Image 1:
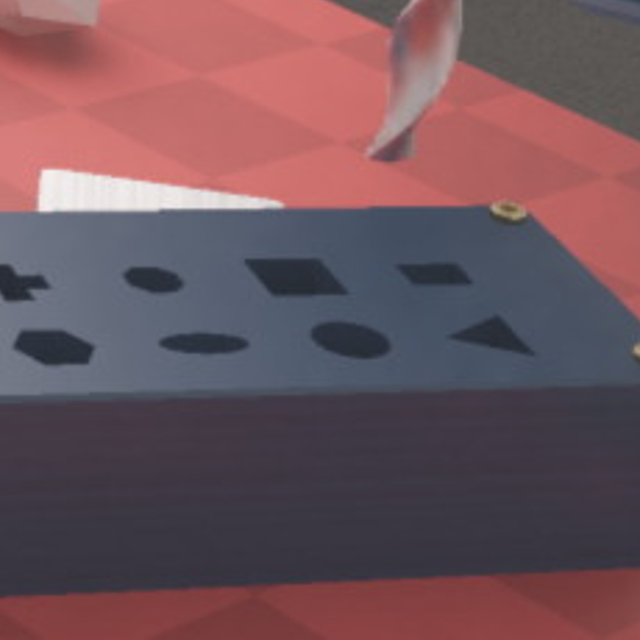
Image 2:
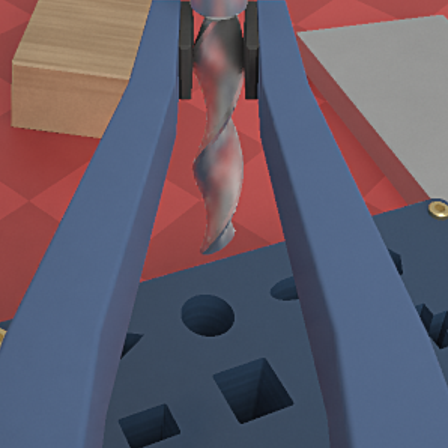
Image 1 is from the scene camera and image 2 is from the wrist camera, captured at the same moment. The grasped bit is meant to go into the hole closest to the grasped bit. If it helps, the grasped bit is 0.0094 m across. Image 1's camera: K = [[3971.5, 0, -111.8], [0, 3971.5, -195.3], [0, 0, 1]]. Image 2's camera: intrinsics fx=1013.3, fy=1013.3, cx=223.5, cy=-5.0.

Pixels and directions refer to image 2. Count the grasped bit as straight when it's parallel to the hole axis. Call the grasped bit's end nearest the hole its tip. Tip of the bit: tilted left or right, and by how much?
Right by 7°
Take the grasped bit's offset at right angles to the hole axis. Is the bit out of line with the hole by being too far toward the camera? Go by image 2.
Yes
